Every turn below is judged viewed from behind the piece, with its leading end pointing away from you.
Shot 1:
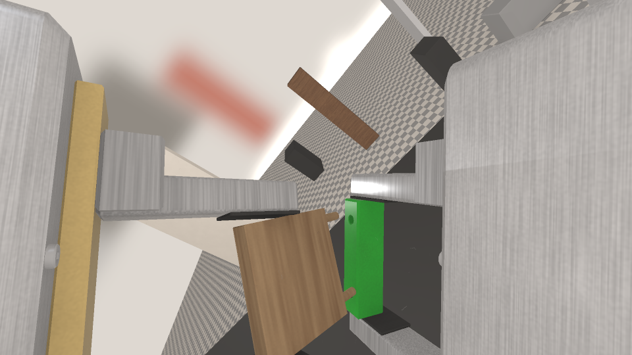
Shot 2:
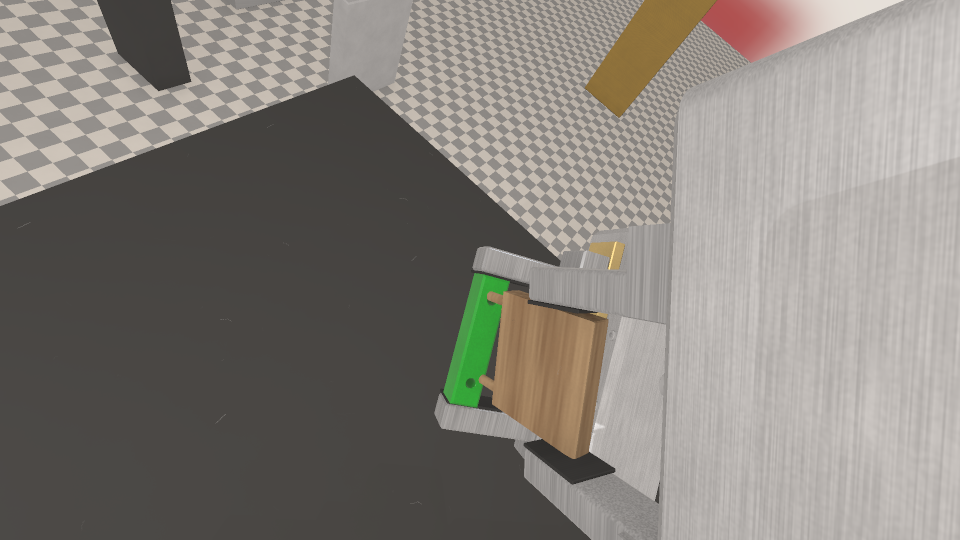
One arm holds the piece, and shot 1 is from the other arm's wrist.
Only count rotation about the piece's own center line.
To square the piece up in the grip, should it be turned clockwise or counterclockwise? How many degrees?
2° clockwise
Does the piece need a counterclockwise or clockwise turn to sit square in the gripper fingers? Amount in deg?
2° clockwise
